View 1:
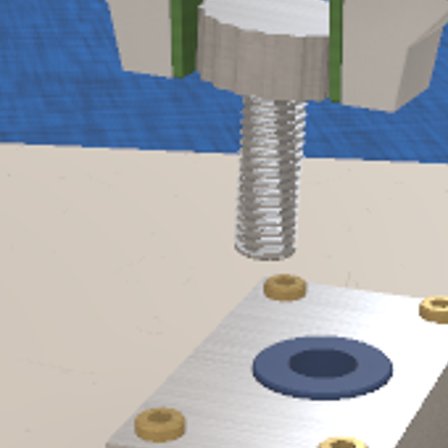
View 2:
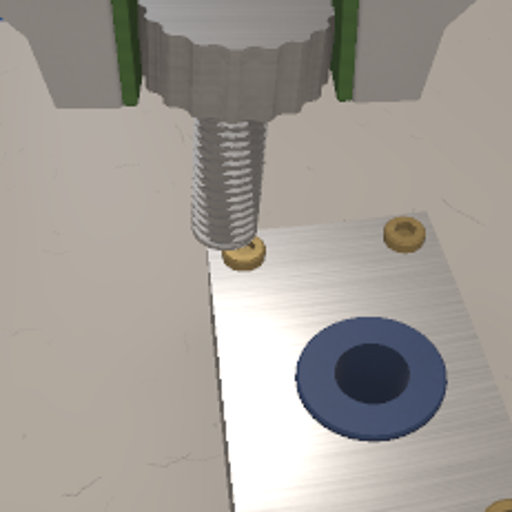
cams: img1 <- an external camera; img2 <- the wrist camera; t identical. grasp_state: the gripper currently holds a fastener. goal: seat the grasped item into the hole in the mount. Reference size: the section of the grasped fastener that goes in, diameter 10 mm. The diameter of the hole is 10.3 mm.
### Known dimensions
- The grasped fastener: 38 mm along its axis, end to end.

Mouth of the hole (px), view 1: [323, 363]
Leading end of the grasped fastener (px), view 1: [264, 249]
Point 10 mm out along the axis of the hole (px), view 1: [323, 300]
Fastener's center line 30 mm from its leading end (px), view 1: [277, 66]
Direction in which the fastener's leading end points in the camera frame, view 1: [-0.13, 0.88, 0.46]
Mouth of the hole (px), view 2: [372, 373]
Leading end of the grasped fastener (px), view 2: [224, 229]
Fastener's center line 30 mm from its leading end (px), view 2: [234, 57]
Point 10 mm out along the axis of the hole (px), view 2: [381, 328]
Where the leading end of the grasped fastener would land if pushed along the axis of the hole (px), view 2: [225, 258]
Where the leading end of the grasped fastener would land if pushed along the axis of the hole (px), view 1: [264, 287]

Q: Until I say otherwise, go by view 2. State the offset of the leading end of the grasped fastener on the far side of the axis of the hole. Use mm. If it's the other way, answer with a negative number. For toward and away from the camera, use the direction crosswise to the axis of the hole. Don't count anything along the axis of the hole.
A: 20.2

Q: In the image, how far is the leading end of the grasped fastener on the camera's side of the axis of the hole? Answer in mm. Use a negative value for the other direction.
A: -20.2

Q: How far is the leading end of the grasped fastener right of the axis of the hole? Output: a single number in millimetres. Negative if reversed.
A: -22.1

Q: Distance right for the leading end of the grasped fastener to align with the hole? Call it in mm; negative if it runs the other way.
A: 22.1

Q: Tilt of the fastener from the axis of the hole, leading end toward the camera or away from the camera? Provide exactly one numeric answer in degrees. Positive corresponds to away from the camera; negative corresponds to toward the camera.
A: -1
